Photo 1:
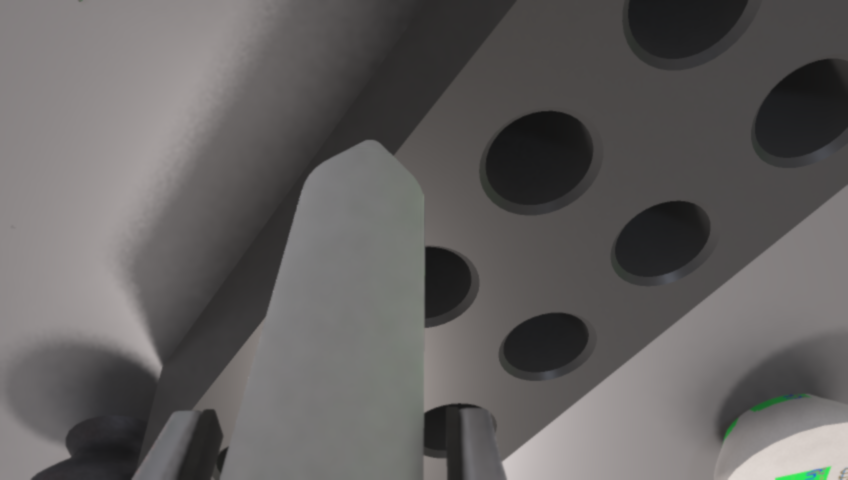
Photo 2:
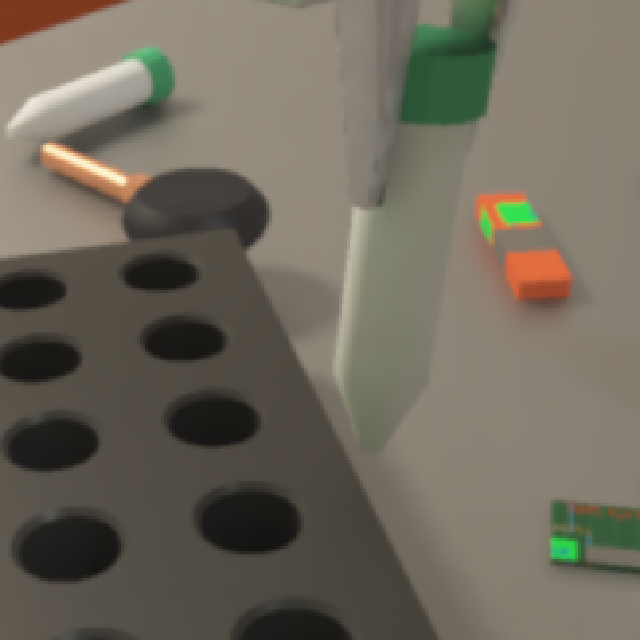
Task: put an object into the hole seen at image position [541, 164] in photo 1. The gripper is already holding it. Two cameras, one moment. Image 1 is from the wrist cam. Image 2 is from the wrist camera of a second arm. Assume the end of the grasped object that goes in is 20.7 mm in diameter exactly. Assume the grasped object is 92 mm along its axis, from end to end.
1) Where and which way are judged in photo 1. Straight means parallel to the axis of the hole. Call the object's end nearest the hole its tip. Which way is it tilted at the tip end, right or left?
right
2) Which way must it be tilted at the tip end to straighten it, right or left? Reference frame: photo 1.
left
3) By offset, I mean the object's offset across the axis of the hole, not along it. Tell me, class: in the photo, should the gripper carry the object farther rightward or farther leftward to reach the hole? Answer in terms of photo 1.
It should carry it farther rightward.
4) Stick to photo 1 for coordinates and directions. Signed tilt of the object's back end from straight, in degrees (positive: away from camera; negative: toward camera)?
-3.6°
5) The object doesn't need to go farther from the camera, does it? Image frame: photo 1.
Yes, it does.
